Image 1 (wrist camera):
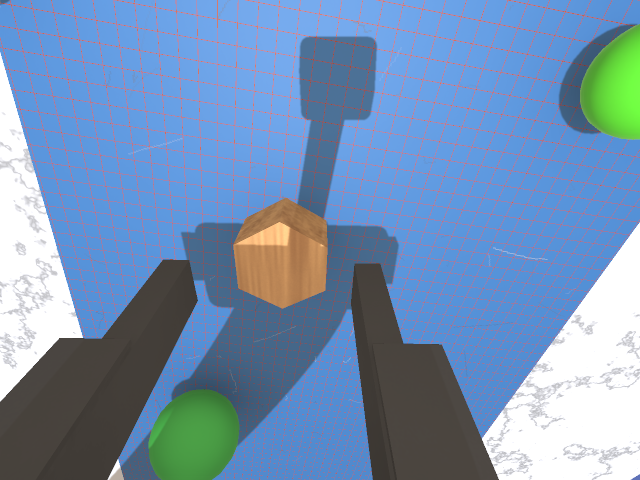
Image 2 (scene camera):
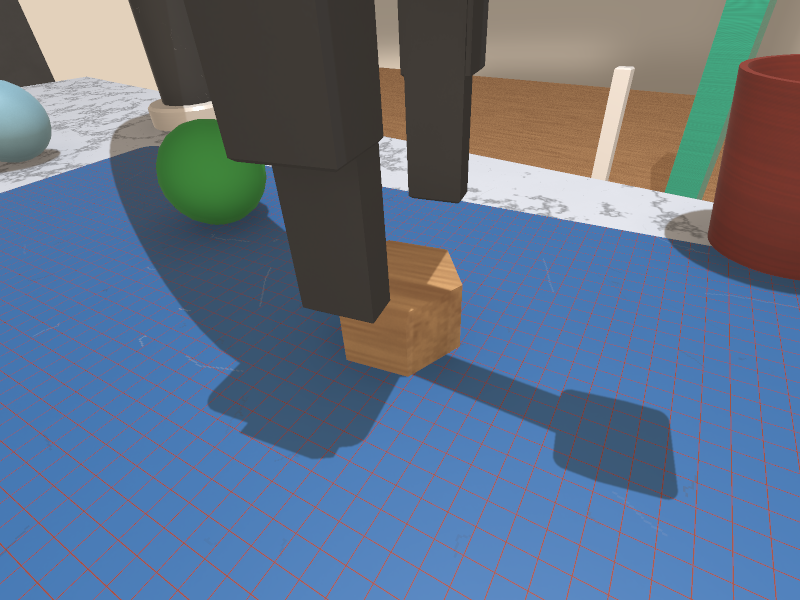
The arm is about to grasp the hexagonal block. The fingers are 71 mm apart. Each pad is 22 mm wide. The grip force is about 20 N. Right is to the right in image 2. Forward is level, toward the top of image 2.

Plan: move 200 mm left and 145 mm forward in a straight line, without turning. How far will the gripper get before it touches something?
About 112 mm
